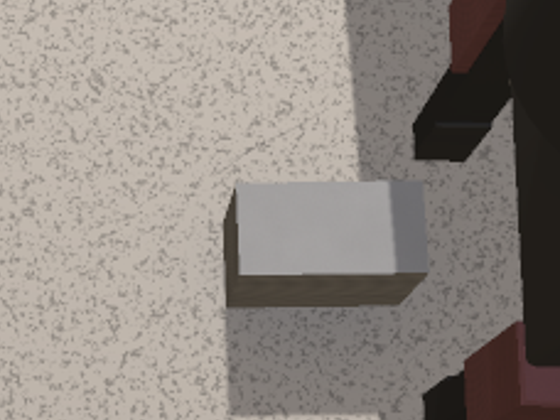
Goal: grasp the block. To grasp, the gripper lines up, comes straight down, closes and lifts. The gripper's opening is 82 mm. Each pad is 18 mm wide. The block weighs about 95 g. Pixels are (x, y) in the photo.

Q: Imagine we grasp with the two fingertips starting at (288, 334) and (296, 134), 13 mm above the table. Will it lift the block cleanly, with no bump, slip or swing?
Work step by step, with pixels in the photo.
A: Way in: clear.
The fingers overlap it by 31 mm from their tips.
Width at the pads: 35 mm
Once gripped, the pads press on it head-on.
Weight: about 95 g
Center of mass: (320, 246), 10 mm horizontally from the middle of where it's gripped
The pads can hold that.
Answer: Yes
